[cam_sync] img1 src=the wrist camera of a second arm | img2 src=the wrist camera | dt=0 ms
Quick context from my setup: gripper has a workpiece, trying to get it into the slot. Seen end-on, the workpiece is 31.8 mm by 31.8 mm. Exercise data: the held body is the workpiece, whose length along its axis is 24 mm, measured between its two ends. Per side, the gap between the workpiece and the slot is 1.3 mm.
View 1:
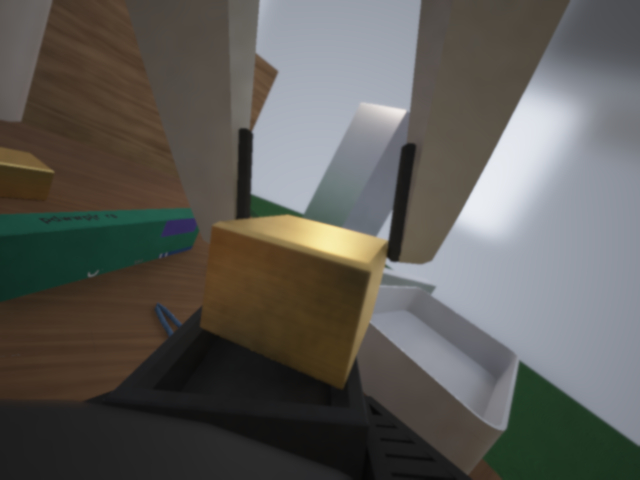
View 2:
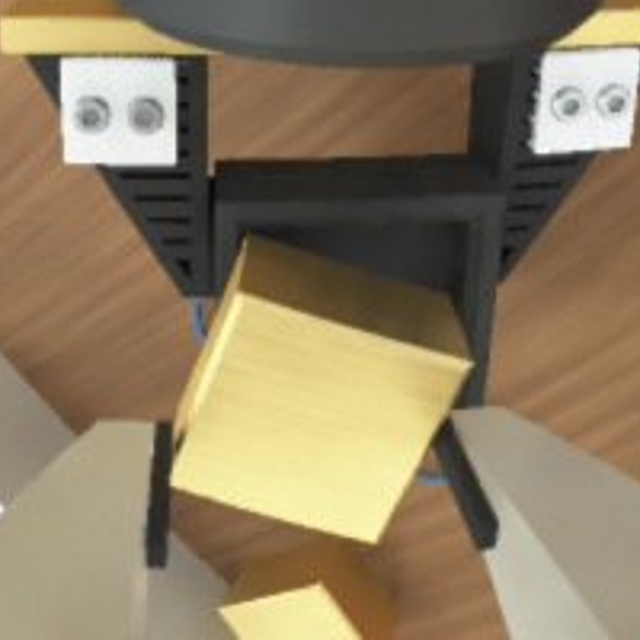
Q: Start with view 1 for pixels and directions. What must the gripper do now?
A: Swing the workpiece's tail end 6° left, pivoting on its leading end. Turn it 19° counterclockwise, as seen from its tail end. Move the workpiece 7.8 mm left. Then slide it straight in.

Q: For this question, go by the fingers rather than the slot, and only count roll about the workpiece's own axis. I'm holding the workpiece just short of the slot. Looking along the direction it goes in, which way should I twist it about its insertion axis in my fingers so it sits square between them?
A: Counterclockwise

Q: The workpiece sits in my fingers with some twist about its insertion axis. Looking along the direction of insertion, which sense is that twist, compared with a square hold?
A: Clockwise

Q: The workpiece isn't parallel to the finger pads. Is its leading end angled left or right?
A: Left
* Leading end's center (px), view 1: [297, 325]
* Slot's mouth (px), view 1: [265, 337]
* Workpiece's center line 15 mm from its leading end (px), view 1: [309, 268]
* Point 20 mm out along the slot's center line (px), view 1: [269, 259]
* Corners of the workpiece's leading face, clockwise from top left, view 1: [206, 330], [275, 289], [366, 321], [337, 388]
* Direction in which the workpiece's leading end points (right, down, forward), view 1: [-0.19, 0.96, 0.20]
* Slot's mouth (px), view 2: [358, 330]
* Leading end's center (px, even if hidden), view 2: [312, 351]
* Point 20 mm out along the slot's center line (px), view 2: [381, 392]
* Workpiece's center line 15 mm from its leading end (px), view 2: [312, 399]
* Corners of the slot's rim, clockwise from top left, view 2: [249, 233], [473, 224], [455, 413], [246, 425]
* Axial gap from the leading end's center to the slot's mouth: 3.2 mm
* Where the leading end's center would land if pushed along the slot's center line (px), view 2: [309, 342]
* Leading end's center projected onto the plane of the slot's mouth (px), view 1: [296, 336]
